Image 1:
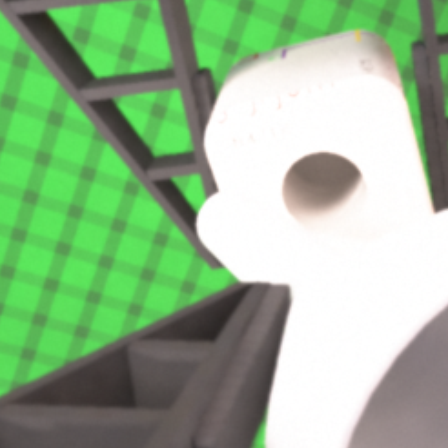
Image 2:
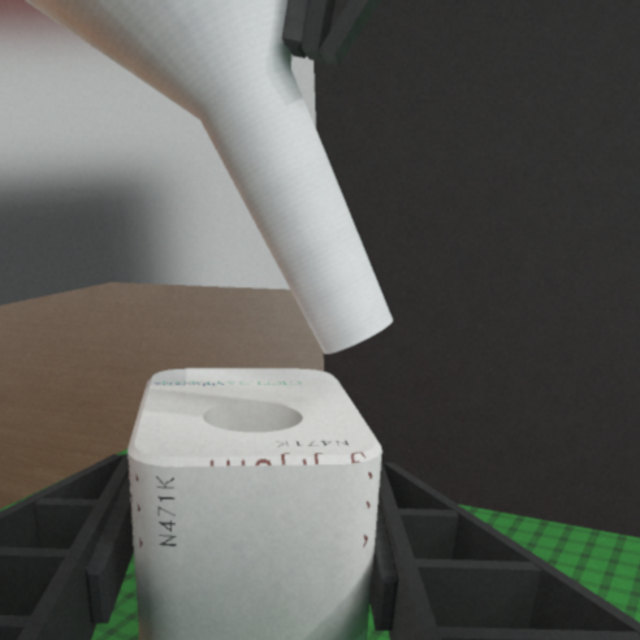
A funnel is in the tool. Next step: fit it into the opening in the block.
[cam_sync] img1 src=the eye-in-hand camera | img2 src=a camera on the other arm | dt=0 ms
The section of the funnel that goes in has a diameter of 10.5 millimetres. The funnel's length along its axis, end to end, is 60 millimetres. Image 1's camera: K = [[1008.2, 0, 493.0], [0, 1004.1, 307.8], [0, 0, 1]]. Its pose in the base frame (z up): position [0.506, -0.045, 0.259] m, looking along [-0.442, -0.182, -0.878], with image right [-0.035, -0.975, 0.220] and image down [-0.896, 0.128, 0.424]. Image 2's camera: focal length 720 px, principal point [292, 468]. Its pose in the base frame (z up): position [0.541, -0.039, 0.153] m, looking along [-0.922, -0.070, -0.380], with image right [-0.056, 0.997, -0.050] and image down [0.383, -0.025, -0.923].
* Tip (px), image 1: [229, 221]
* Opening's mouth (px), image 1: [324, 192]
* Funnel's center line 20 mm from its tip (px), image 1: [303, 279]
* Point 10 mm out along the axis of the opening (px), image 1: [324, 219]
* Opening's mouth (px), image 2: [253, 416]
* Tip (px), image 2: [357, 336]
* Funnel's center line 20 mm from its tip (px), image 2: [277, 163]
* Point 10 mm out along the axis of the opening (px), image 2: [253, 332]
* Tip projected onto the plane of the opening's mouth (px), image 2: [352, 422]
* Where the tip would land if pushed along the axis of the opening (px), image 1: [236, 194]
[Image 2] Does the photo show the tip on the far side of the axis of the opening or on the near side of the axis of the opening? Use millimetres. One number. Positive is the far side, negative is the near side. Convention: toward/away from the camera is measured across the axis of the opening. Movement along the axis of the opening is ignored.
-1.1
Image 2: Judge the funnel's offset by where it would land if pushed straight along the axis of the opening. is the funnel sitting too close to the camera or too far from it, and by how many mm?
too close to the camera, 1.1 mm
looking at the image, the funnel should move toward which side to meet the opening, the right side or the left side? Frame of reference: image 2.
the left side
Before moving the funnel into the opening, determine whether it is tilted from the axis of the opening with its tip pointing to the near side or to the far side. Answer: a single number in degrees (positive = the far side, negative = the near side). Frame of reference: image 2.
-4
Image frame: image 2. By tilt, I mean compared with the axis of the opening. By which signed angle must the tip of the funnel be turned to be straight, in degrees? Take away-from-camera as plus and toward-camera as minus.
+4°
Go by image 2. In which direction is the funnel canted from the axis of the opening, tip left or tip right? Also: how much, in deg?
28° right
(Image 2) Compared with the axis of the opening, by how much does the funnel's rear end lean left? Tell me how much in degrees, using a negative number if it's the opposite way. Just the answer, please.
28
